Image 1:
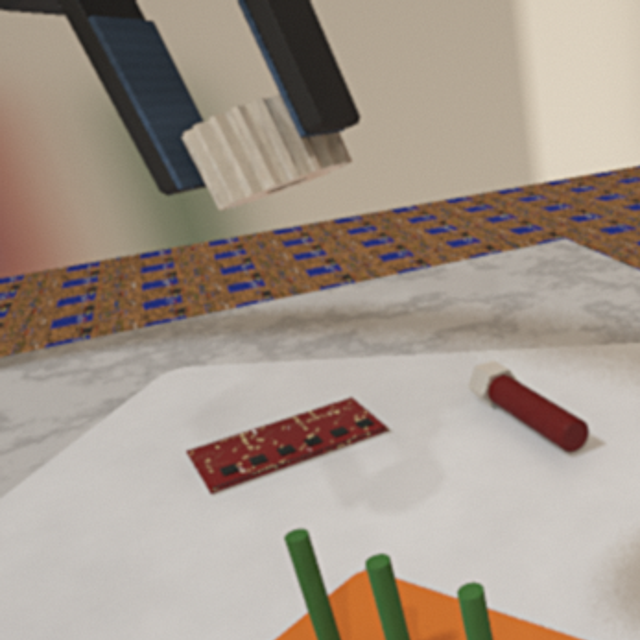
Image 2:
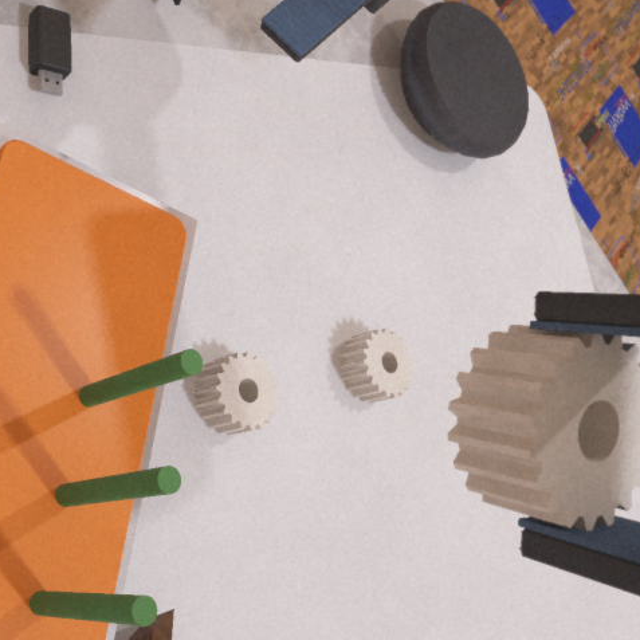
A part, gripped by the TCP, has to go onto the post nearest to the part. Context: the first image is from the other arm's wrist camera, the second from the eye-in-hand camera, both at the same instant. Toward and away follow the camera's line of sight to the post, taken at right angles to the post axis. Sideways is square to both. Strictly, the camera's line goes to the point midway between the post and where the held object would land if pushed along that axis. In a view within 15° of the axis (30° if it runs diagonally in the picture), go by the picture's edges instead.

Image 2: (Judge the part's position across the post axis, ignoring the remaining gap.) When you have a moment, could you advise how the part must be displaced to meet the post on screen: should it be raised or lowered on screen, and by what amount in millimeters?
Lowered, 1.8 mm
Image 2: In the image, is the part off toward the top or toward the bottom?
Top
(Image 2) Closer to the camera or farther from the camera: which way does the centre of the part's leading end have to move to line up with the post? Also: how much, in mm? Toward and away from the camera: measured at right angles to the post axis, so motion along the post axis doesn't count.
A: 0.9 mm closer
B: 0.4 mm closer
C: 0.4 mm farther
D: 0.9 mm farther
A
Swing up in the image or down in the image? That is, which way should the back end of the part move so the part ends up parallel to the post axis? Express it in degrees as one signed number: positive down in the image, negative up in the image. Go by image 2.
-16
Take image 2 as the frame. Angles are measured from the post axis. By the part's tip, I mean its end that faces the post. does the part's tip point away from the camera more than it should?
yes
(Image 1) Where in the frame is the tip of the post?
[377, 561]
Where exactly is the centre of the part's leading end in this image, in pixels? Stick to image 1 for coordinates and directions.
[287, 185]
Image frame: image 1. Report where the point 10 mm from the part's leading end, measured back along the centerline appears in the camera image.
[261, 131]
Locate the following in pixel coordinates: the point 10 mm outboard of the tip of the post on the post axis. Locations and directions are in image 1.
[368, 527]
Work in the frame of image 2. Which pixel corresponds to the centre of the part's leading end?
[513, 415]
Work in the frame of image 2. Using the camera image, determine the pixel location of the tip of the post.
[169, 479]
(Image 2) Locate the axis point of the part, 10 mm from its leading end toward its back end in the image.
[576, 427]
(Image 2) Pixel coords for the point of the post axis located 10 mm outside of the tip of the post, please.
[195, 476]
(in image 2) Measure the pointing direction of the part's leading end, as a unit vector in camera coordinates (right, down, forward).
[-0.47, -0.05, 0.88]
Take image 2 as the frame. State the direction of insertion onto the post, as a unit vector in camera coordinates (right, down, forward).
[-0.52, 0.23, 0.82]
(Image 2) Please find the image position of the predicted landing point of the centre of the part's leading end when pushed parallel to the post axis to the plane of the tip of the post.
[171, 471]
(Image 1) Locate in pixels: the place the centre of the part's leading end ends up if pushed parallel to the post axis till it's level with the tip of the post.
[383, 563]
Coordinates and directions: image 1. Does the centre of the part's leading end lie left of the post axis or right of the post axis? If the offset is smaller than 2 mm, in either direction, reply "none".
none
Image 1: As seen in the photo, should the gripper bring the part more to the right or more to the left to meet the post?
It should bring it more to the left.
